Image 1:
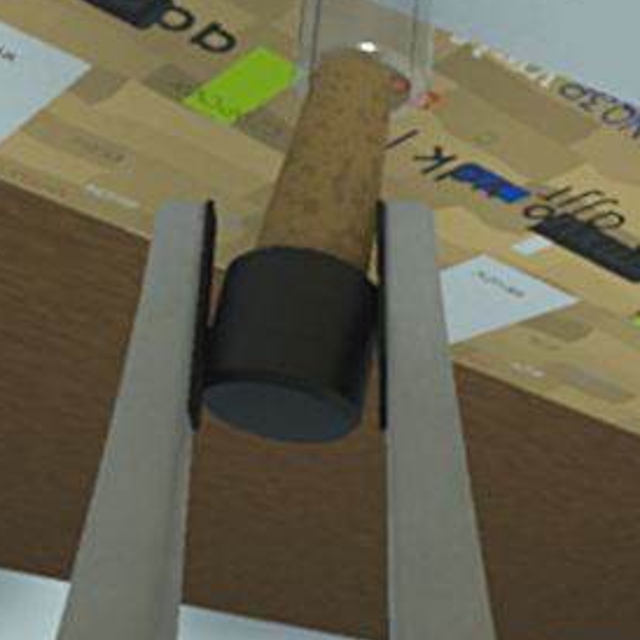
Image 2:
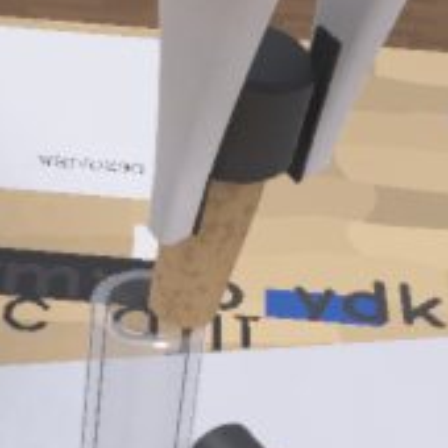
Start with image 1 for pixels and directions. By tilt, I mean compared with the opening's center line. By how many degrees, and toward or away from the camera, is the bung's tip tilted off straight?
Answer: 3 degrees, away from the camera.
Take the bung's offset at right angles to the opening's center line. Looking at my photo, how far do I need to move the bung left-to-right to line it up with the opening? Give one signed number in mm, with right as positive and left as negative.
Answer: +0.8 mm
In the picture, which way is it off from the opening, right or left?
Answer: left
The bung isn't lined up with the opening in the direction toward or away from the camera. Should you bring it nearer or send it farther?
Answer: Farther
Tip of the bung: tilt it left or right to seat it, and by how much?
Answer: Left by 7°
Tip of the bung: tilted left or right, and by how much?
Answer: Right by 7°
